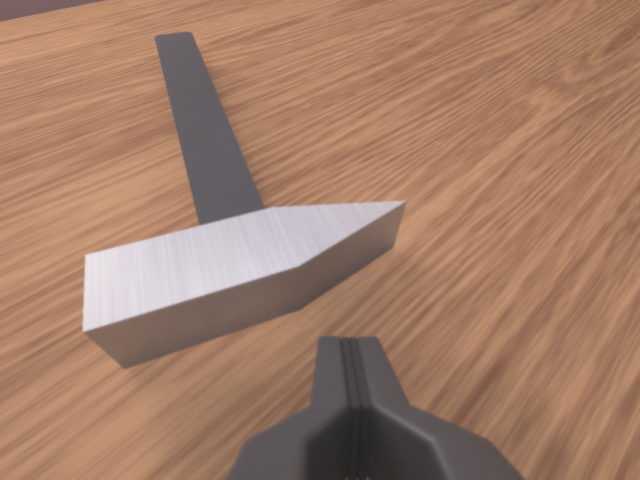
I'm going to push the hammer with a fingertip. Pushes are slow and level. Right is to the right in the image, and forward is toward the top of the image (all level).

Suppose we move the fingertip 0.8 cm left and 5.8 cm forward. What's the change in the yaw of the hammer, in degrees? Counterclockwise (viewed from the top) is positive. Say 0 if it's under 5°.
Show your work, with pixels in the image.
The push goes from (347, 368) to (318, 219).
In the image, it goes mostly up.
The center of mass is at (232, 249). Projected to the push's height, it's at (231, 244).
The push's line passes right of the center of mass.
Pushing up, right of the center of mass, turns it counterclockwise.
Answer: 27
